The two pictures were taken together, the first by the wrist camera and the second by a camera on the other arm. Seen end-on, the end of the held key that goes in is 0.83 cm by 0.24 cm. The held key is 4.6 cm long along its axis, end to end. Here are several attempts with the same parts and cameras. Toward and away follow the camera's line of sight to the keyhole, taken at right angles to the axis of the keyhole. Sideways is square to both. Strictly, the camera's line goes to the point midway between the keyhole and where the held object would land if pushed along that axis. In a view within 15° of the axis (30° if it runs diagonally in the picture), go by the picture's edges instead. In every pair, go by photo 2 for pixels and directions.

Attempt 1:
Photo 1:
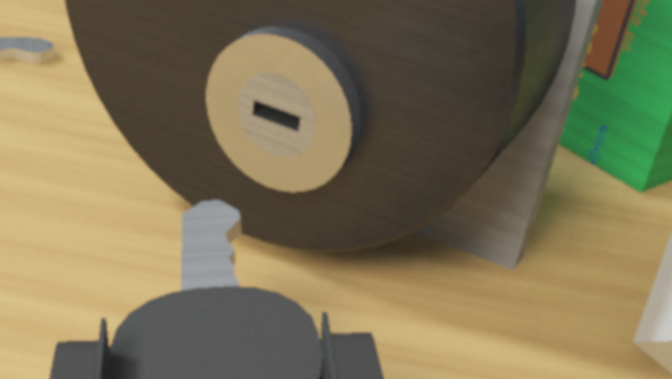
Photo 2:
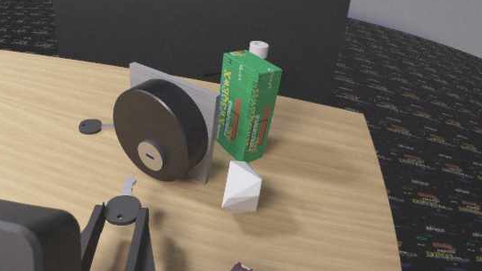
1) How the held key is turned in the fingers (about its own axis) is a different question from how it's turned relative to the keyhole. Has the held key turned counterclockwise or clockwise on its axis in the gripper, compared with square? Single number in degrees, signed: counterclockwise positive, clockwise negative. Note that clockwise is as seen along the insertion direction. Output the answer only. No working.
2
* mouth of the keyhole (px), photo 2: (149, 156)
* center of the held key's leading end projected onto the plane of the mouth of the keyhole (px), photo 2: (152, 162)
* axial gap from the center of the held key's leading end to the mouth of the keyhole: 2.38 cm

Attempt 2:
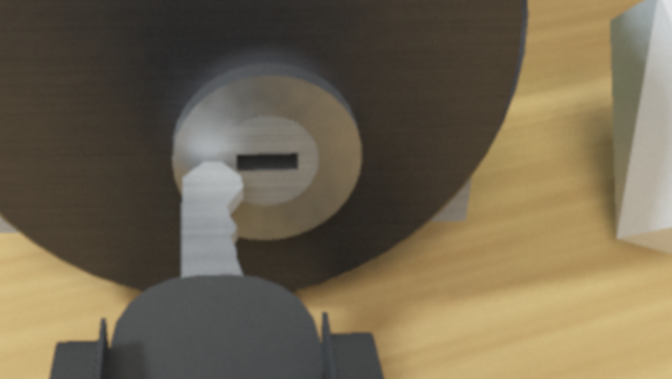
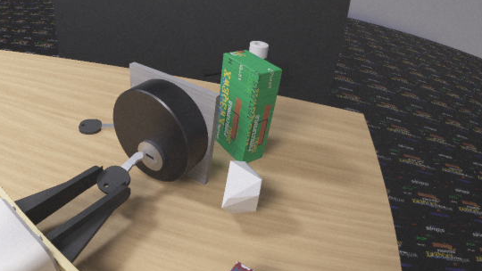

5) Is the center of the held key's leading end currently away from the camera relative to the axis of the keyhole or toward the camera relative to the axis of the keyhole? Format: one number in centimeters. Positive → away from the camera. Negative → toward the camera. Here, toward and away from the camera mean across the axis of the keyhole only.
0.53

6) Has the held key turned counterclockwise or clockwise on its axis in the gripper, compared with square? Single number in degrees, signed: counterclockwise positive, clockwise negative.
0
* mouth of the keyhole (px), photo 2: (149, 156)
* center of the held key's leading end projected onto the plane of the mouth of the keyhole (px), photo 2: (142, 153)
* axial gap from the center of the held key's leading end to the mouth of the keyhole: 0.04 cm

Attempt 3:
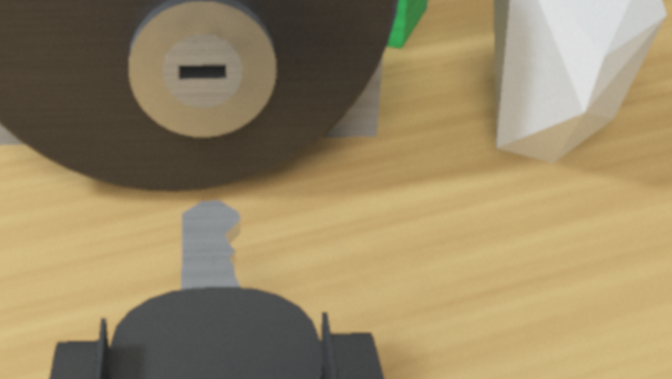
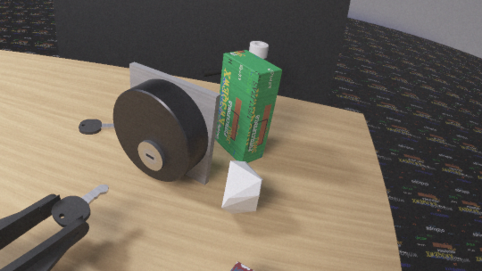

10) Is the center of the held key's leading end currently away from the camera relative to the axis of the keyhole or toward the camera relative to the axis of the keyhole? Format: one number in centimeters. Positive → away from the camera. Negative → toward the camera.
-0.14

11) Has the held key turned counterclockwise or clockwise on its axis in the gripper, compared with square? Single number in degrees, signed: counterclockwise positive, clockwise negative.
0
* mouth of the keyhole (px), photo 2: (149, 156)
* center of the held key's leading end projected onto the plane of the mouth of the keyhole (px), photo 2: (150, 156)
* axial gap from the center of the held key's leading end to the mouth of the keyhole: 4.65 cm

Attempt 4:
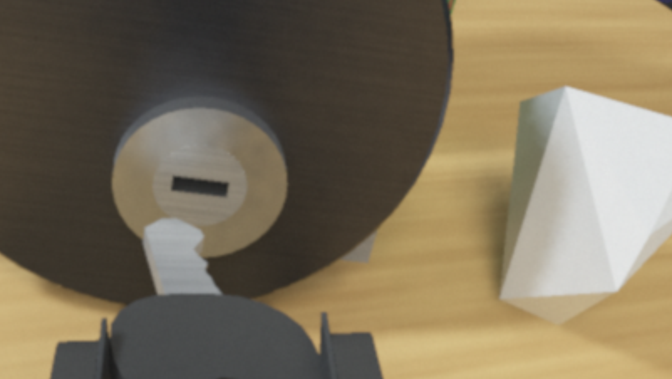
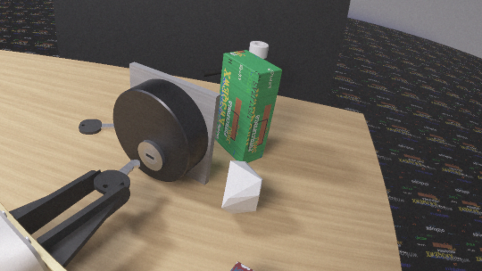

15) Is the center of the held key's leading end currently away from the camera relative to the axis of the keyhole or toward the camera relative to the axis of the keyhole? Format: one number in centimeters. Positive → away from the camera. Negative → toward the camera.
0.41

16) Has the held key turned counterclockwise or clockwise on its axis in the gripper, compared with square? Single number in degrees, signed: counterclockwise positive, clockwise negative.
-10
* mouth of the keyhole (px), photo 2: (149, 156)
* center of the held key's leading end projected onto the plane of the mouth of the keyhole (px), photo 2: (145, 155)
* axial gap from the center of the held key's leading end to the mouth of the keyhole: 0.92 cm
